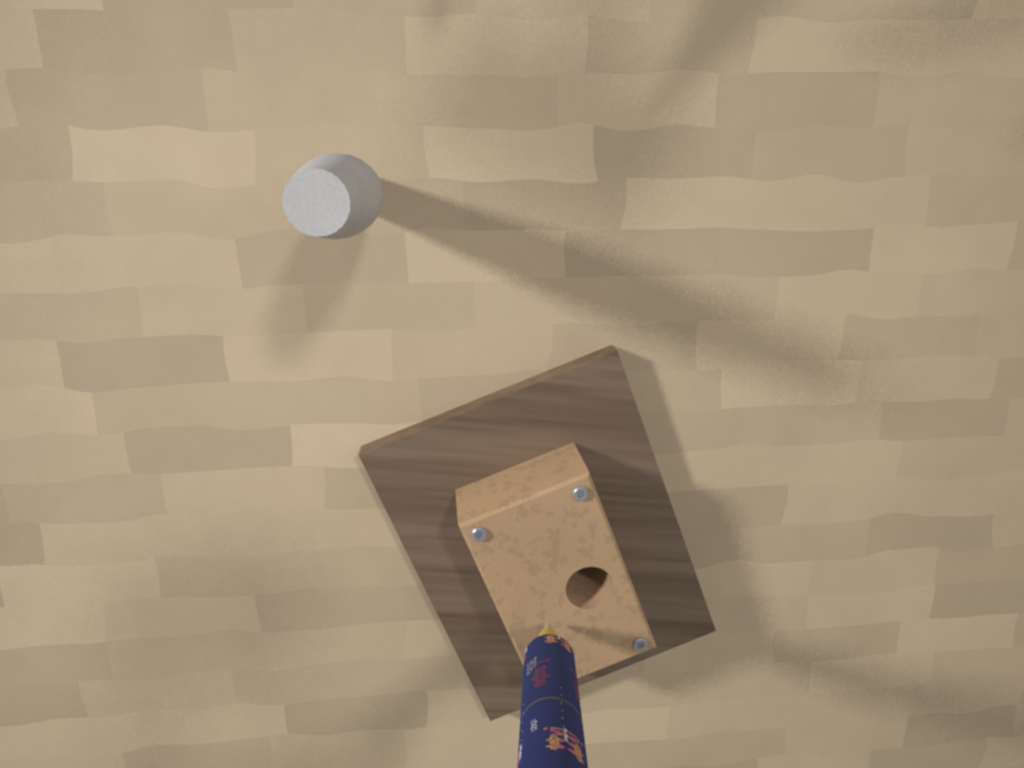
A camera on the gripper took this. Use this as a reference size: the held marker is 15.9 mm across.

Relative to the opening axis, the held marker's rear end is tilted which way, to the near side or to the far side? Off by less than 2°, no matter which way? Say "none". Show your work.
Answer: If it were straight, the held marker would be seen about 36° from end-on
It's seen about 18° from end-on
Its rear end leans 36 - 18 = 18° to the near side, so its leading end points to the far side
Answer: Near side

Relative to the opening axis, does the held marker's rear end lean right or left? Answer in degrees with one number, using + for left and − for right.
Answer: 3

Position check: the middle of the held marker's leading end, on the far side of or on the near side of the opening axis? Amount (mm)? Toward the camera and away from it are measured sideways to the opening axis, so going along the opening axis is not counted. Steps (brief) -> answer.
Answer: Leading end at [548, 625], opening at [589, 587]
Gap along the axis ≈ 4.9 mm
Pushed straight in, it lands at [546, 617]
Its miss has a component of 15.2 px to the far side
Scale that way ≈ 2.39 px/mm
Offset = 15.2 / 2.39 = 6.4 mm
Answer: Far side, 6.4 mm

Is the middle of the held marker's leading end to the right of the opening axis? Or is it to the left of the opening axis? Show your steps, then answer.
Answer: Leading end at [548, 625], opening at [589, 587]
Gap along the axis ≈ 4.9 mm
Pushed straight in, it lands at [546, 617]
Its miss has a component of 50.0 px left
Scale that way ≈ 2.77 px/mm
Offset = 50.0 / 2.77 = 18.1 mm
Answer: Left

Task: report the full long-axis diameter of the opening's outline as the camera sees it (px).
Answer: 48 px

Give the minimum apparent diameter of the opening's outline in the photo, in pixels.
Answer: 41 px

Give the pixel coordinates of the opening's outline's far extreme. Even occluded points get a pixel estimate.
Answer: [595, 607]

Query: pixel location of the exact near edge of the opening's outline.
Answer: [583, 567]

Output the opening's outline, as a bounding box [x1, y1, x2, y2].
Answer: [565, 566, 612, 608]

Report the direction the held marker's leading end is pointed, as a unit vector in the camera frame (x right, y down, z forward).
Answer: [0.04, 0.00, 1.00]

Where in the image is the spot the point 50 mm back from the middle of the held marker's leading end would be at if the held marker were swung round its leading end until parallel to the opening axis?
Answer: [575, 729]

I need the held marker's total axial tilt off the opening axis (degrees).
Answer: 19°
